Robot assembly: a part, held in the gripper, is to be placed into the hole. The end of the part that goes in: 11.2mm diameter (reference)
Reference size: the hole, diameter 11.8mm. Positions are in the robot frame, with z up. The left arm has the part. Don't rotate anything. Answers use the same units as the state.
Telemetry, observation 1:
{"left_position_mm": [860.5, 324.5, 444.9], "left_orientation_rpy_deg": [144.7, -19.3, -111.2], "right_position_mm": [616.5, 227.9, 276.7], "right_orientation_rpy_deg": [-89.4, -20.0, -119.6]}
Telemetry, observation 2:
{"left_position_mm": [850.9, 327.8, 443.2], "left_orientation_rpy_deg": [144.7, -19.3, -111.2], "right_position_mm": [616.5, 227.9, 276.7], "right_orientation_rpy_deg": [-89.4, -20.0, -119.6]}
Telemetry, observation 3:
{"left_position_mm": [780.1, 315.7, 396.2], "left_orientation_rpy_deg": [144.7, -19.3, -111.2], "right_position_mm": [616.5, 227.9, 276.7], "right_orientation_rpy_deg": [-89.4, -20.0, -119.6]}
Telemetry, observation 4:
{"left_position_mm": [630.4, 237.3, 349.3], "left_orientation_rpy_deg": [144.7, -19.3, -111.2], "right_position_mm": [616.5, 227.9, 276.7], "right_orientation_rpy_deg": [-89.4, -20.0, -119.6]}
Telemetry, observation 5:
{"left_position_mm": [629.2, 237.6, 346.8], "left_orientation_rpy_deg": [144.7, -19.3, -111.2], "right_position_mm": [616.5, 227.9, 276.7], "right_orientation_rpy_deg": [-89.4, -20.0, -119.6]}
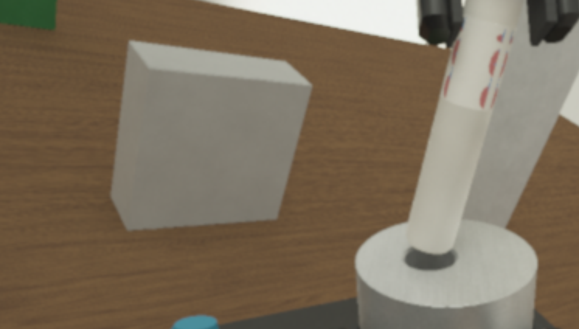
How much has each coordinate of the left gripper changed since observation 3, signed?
[-150.9, -78.1, -49.4]
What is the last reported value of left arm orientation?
[144.7, -19.3, -111.2]
